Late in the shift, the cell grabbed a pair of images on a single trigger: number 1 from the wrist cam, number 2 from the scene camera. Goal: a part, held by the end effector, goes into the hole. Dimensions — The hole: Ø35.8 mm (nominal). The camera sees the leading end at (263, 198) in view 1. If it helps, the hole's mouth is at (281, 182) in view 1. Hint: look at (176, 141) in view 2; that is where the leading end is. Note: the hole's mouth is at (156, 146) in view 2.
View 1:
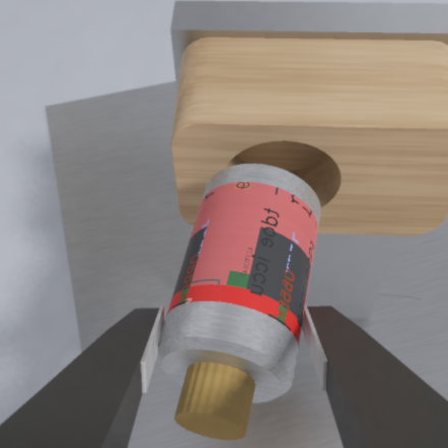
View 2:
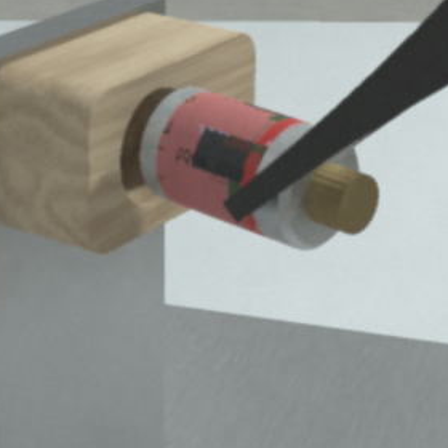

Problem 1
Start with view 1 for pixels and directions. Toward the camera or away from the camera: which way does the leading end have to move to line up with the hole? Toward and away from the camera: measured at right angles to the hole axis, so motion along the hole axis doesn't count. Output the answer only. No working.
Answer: Away
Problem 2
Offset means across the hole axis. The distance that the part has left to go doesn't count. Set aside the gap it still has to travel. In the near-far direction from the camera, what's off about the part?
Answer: It's too near the camera.
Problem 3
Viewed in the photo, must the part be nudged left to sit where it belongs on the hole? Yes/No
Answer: No
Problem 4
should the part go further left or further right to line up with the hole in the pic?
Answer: further right
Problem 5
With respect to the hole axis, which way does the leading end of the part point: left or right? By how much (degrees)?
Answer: Right, 9 degrees
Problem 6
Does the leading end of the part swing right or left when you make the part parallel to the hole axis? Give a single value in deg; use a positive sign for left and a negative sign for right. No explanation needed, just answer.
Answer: 9
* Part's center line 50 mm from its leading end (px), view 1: (226, 356)
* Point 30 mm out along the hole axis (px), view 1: (281, 265)
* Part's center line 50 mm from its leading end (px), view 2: (308, 187)
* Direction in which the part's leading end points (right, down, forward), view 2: [-0.73, -0.29, 0.62]
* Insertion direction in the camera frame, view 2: [-0.83, -0.24, 0.50]
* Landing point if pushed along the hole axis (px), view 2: (145, 134)
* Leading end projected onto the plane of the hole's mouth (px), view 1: (263, 169)
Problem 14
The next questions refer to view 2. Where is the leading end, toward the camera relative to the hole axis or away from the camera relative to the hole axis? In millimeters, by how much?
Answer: Toward, 7.3 mm
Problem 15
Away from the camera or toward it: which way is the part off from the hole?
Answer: toward
